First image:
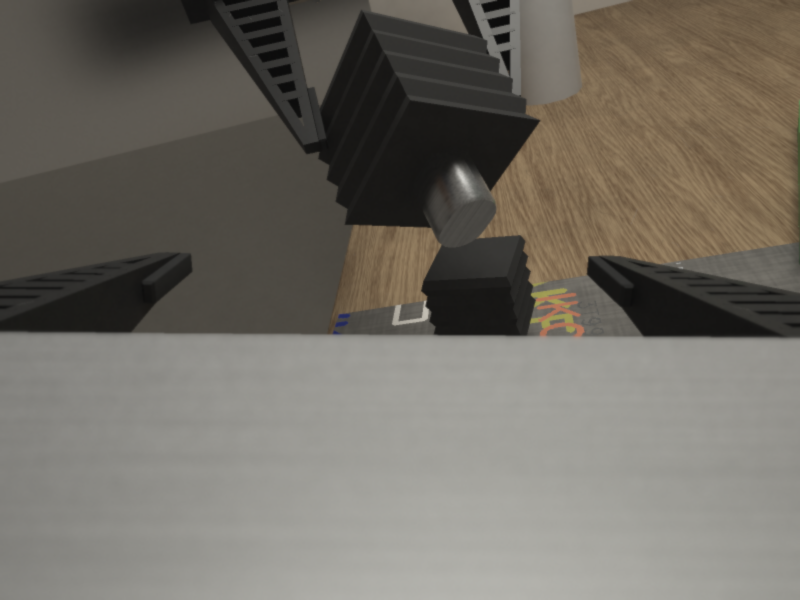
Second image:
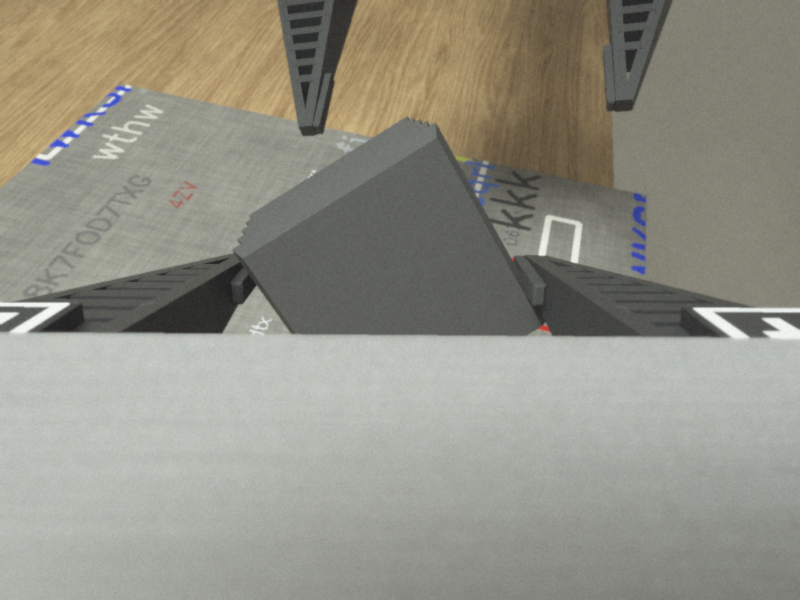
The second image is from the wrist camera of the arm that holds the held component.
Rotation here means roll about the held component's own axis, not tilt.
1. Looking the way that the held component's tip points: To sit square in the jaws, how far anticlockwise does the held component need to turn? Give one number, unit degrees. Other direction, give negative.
-31
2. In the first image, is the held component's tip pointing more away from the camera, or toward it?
toward
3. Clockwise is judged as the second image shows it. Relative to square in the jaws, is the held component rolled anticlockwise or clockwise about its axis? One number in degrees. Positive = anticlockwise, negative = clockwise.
31
